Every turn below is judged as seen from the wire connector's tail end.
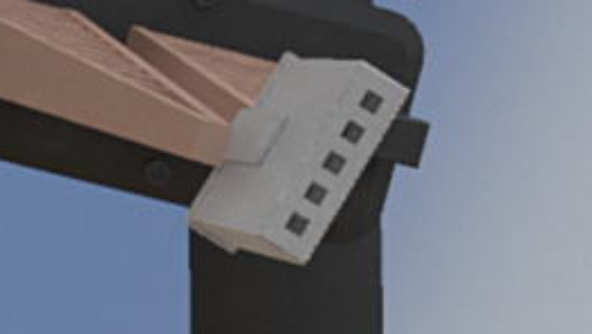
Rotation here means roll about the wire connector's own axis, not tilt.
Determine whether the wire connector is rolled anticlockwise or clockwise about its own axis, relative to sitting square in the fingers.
Anticlockwise
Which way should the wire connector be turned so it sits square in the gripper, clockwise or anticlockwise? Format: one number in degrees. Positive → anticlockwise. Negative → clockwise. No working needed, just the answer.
-18
